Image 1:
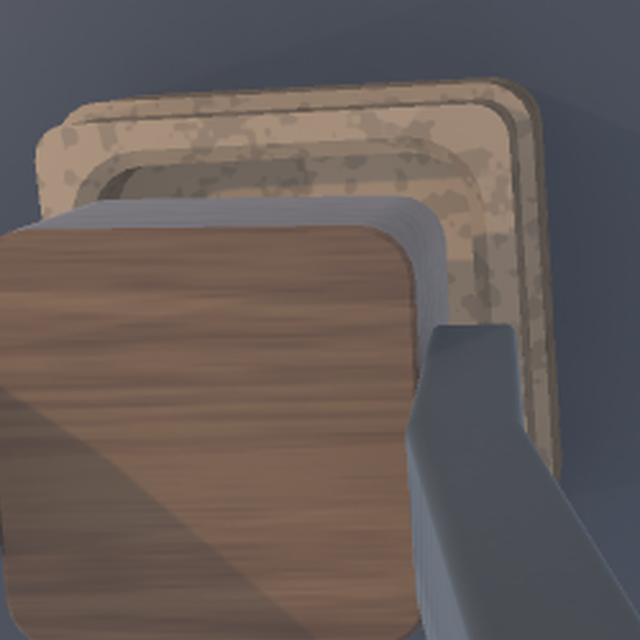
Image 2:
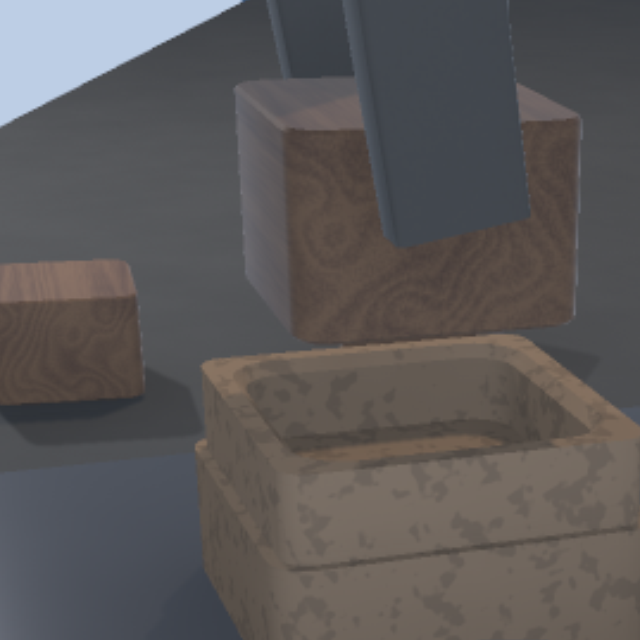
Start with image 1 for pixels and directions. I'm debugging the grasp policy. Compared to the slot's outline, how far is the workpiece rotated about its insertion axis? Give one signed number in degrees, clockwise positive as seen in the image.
2.0°

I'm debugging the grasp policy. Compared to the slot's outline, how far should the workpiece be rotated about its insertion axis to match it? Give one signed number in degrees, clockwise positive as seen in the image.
-2.0°

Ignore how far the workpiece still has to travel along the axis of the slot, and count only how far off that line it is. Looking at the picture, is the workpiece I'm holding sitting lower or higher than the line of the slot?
lower

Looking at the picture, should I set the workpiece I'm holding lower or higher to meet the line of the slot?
higher

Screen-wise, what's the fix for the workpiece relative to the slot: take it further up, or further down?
Take it further up on the screen.
